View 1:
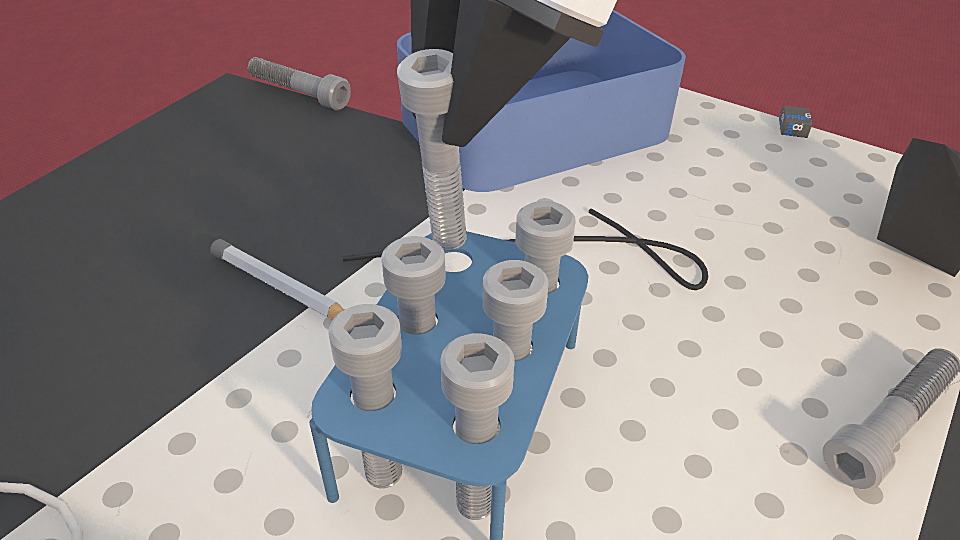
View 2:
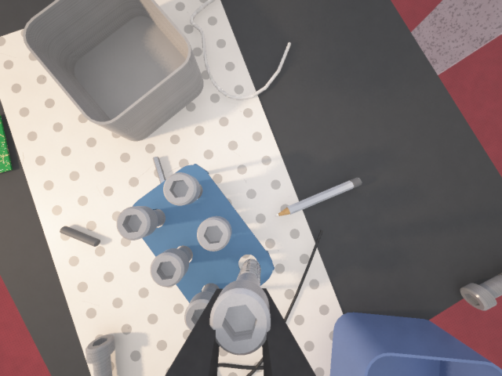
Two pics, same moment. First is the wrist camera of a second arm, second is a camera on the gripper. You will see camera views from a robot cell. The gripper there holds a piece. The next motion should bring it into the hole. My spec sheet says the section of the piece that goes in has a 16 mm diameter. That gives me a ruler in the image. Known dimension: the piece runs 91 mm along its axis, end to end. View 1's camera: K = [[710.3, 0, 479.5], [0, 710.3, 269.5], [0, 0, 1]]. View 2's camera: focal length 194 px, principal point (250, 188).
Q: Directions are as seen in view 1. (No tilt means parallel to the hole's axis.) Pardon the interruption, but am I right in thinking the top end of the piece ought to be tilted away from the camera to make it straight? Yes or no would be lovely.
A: Yes

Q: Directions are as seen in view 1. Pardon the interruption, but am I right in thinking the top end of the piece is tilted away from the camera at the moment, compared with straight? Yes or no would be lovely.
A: No

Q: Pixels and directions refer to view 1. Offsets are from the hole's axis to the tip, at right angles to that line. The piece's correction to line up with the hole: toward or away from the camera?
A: Toward

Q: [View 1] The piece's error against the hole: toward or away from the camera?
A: Away

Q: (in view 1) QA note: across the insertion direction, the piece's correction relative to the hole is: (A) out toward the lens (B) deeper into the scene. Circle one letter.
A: A

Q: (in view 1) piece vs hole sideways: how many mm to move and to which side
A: 2 mm, right

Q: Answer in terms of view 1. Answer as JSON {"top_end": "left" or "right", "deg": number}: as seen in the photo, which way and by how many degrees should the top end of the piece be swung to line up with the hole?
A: {"top_end": "right", "deg": 4}

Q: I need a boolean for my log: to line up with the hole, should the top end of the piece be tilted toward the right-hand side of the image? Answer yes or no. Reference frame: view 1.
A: yes
